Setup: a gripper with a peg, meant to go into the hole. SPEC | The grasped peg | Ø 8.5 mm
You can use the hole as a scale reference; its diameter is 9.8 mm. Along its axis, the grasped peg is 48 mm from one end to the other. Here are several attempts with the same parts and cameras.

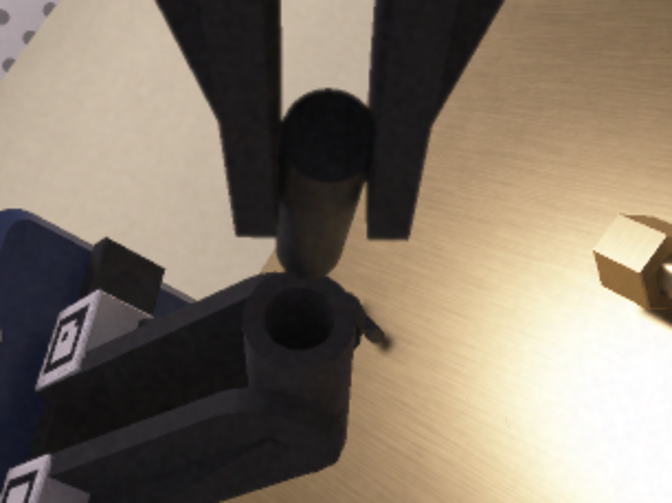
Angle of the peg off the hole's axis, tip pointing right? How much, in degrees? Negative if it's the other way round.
-2
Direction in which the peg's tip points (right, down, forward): [-0.01, 0.15, 0.99]
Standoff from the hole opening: 14.2 mm

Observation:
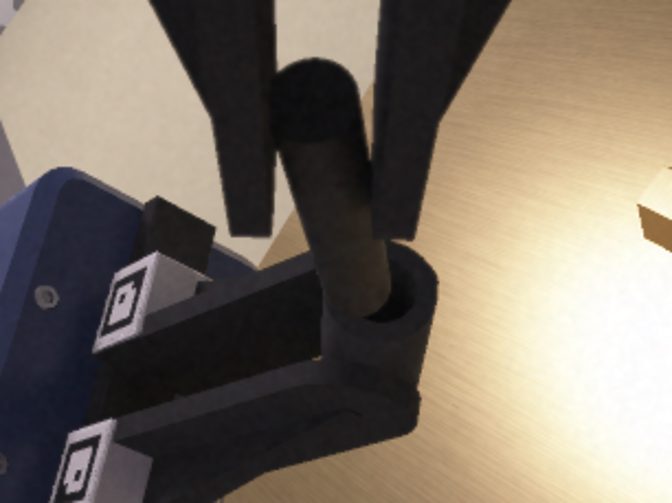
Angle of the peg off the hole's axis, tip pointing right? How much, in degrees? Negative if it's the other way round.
6
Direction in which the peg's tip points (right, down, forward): [0.14, 0.32, 0.94]
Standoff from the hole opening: 10.3 mm

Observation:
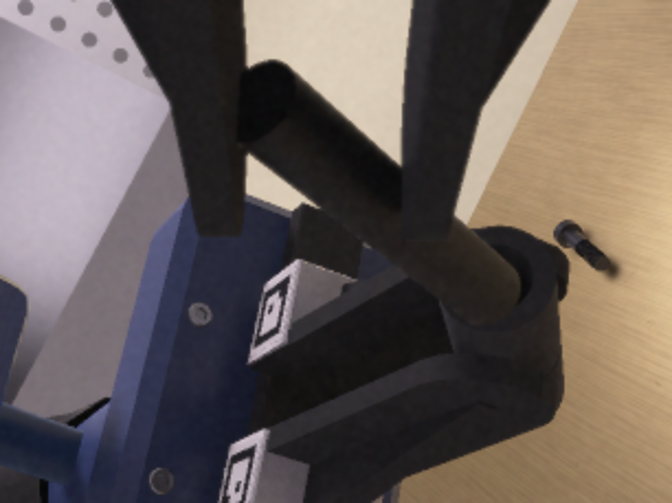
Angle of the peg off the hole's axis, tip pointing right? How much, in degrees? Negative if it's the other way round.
21
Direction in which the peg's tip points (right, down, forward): [0.57, 0.35, 0.74]
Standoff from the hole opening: 9.9 mm

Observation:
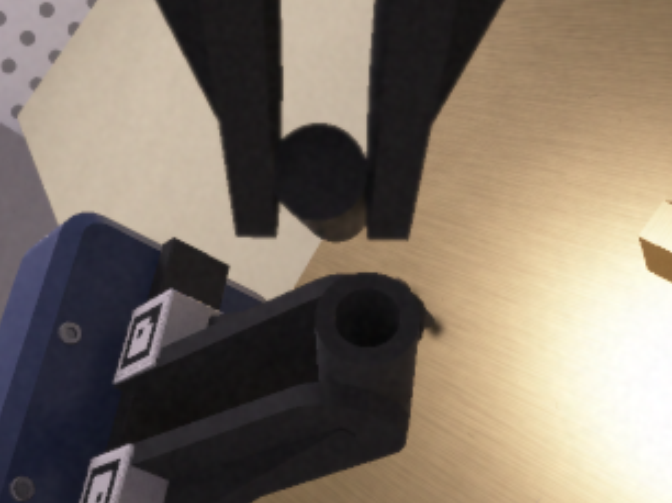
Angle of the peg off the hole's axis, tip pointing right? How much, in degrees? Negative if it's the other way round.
1
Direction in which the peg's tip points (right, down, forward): [0.08, -0.02, 1.00]
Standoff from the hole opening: 28.0 mm

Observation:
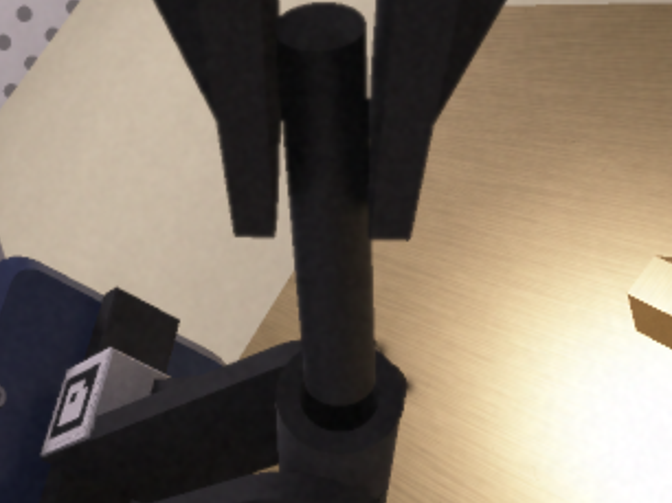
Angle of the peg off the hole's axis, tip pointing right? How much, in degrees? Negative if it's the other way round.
4
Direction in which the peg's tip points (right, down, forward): [0.07, 0.71, 0.70]
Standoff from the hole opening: 3.7 mm

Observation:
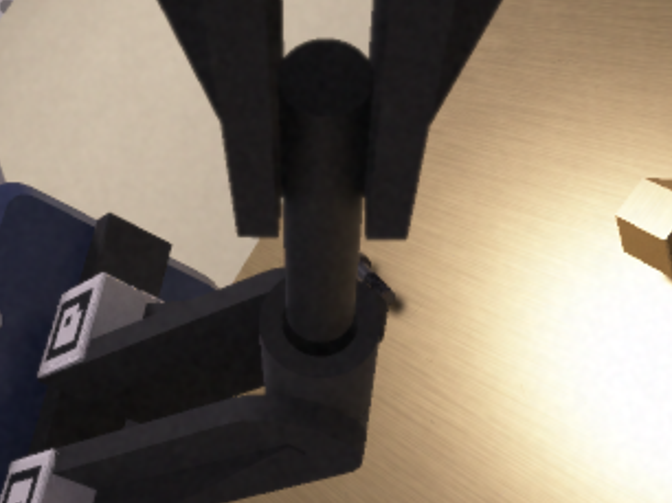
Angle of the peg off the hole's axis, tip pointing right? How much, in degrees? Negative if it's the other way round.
0
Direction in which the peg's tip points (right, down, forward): [0.02, 0.43, 0.90]
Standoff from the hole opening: 3.1 mm

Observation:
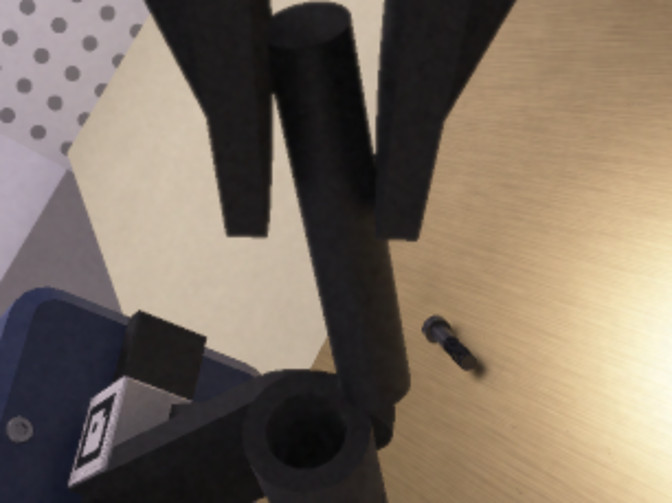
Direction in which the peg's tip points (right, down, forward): [0.19, 0.73, 0.65]
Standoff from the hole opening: 2.8 mm

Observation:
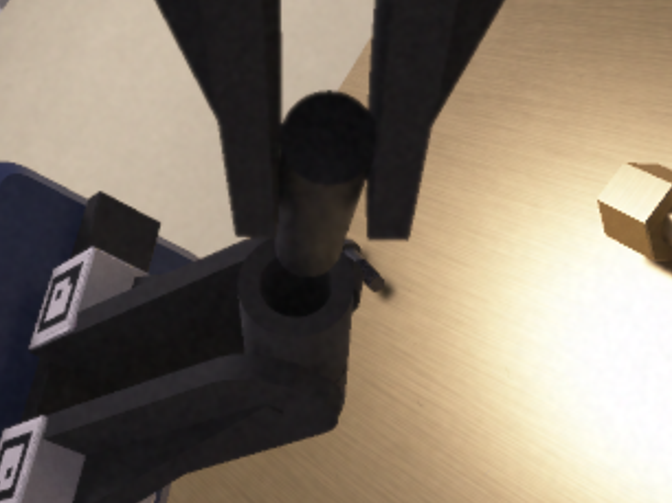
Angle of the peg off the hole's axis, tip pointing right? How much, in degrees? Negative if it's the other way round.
-2
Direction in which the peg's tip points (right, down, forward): [-0.02, 0.14, 0.99]
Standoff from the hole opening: 8.5 mm
